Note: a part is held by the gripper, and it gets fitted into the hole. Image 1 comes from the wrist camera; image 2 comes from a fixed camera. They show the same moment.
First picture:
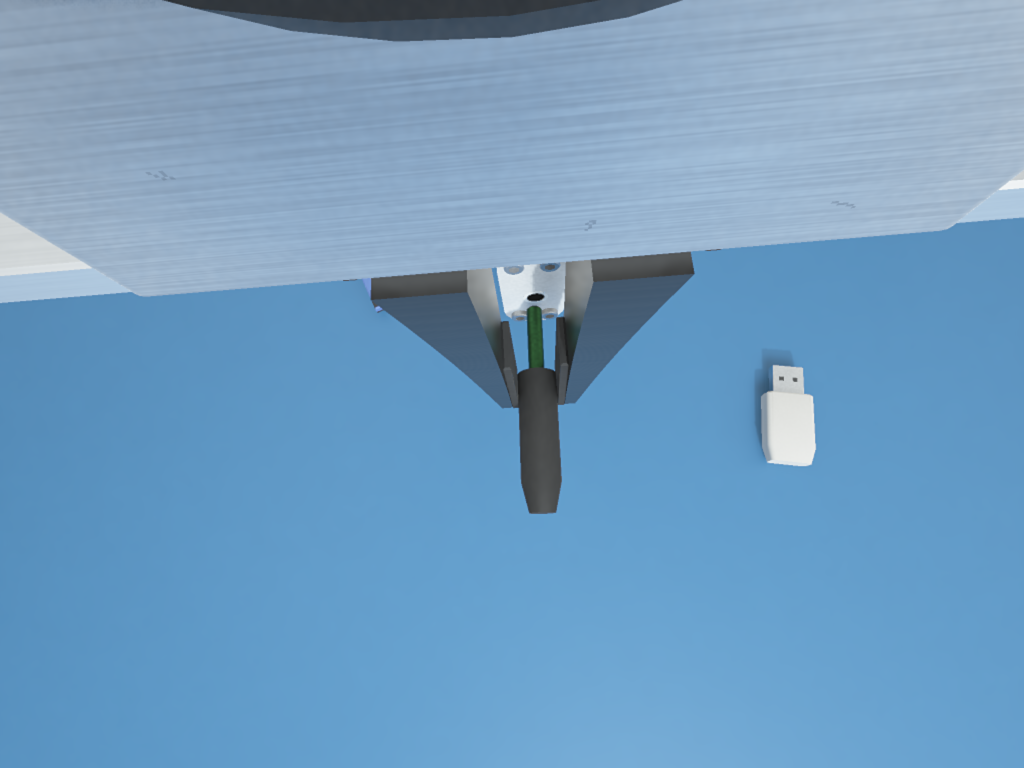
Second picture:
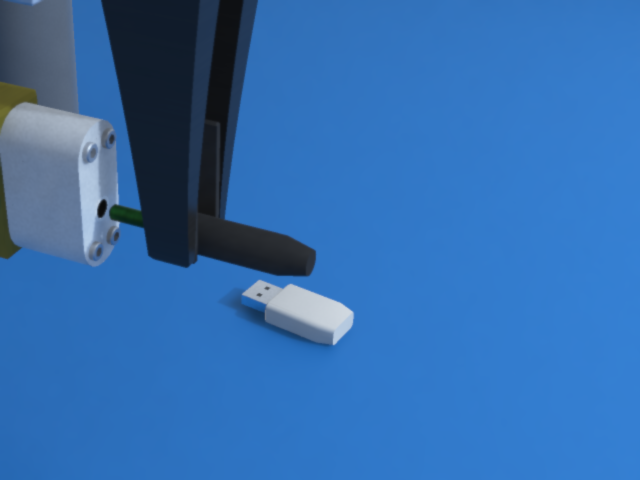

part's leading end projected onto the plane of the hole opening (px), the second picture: (100, 208)
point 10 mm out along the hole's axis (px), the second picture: (138, 218)
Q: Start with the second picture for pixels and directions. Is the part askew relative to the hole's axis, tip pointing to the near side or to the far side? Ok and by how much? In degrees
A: far side, 2°
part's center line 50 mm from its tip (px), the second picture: (305, 261)
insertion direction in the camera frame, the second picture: [-0.94, -0.23, 0.26]
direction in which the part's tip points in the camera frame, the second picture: [-0.93, -0.23, 0.29]
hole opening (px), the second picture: (101, 208)
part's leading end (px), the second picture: (112, 211)
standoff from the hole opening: 3 mm
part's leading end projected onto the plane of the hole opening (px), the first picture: (533, 296)
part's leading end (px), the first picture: (533, 307)
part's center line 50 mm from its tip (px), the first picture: (542, 507)
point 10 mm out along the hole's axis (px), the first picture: (538, 332)
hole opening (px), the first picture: (535, 297)
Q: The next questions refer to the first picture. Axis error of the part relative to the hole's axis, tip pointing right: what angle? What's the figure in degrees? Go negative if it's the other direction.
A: +2
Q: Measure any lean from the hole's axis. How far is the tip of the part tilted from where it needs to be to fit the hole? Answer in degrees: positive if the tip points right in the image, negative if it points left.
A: +2°
